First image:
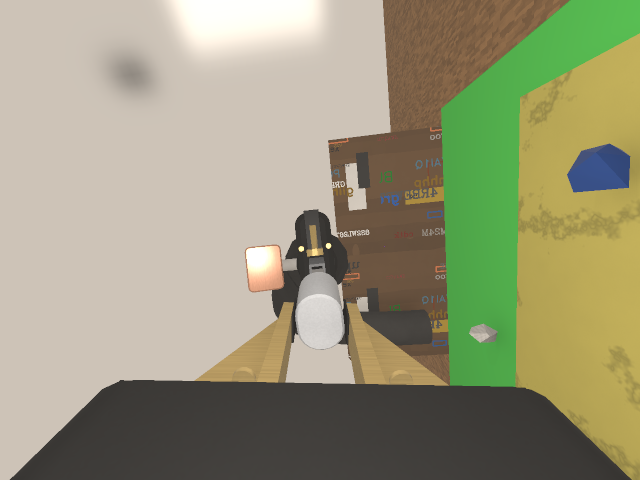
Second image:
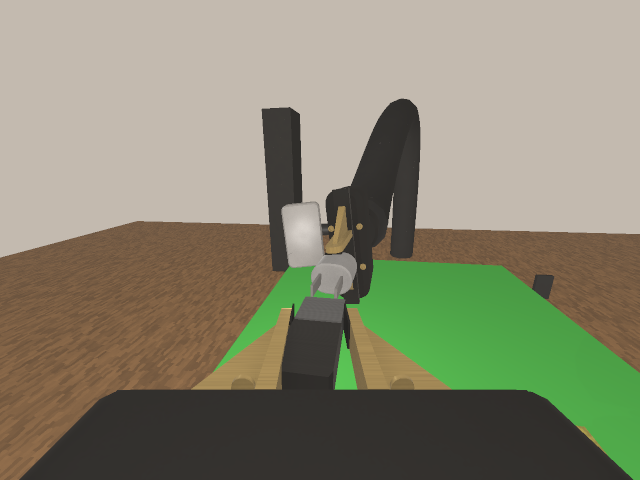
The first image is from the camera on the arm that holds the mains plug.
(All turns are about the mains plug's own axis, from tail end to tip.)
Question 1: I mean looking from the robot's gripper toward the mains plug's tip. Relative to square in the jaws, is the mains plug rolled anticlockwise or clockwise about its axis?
Anticlockwise
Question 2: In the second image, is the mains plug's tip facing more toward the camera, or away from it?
Toward
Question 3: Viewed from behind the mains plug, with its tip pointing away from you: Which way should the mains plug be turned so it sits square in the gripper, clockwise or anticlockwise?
Clockwise
